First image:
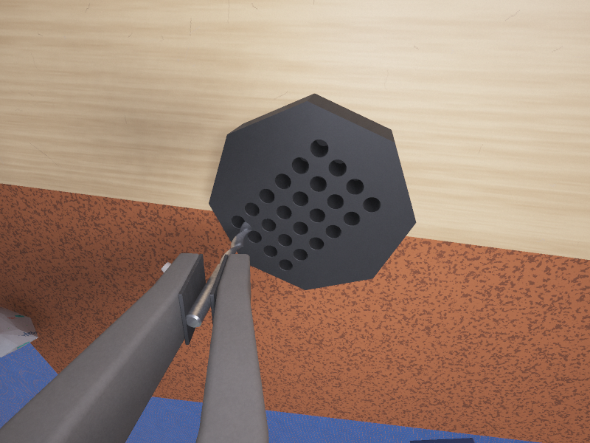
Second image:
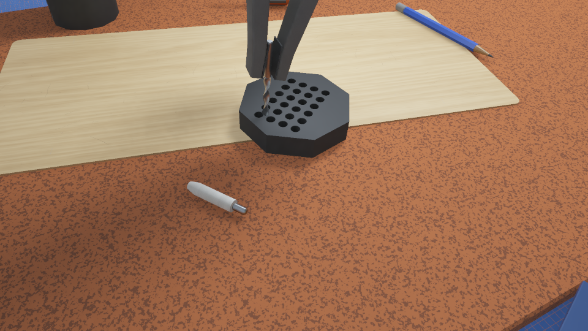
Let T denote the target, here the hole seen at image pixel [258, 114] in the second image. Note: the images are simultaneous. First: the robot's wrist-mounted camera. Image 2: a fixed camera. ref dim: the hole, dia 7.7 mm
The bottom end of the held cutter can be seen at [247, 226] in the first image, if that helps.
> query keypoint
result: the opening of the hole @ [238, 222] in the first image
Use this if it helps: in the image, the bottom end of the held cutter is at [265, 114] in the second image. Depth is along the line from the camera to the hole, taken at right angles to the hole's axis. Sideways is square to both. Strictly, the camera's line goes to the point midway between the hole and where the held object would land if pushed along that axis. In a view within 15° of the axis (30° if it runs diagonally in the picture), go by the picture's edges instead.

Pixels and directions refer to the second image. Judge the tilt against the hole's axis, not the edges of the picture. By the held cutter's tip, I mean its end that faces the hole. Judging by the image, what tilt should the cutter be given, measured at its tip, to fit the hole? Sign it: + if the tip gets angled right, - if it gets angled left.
3°

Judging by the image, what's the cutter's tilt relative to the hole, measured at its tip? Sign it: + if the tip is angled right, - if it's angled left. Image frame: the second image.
-3°

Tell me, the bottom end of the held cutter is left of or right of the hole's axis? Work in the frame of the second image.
right

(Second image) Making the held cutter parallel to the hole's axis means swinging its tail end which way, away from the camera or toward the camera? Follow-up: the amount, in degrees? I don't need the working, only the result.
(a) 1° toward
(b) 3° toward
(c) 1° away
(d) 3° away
b

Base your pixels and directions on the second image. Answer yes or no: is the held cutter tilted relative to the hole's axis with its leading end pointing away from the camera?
no
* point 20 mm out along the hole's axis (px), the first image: [222, 243]
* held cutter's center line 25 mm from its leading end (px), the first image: [232, 252]
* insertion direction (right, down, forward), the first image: [0.20, -0.51, 0.84]
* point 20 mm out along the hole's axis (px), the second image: [258, 95]
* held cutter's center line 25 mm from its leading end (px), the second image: [266, 89]
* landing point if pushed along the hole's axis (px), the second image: [265, 114]
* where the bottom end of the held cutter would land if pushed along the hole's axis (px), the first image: [247, 225]
